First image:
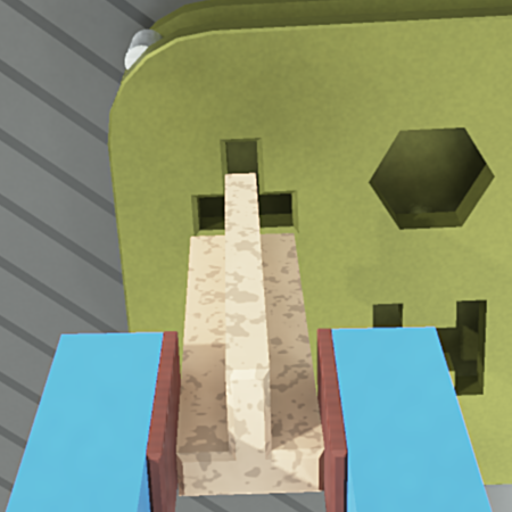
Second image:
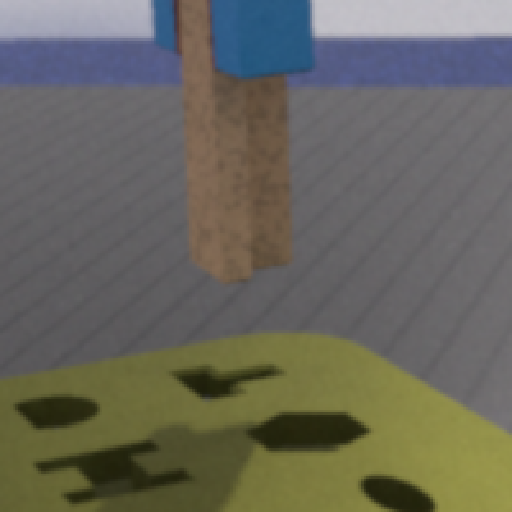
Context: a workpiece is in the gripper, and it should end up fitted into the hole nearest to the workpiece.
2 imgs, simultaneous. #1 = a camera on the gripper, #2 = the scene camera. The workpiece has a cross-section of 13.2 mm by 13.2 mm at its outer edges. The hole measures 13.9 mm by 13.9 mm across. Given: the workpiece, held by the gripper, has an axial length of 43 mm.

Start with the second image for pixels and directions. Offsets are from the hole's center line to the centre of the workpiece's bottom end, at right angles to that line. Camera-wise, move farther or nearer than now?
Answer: Nearer
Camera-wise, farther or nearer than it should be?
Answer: Farther
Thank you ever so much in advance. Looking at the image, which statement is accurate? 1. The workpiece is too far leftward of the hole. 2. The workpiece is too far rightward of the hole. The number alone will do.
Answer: 2
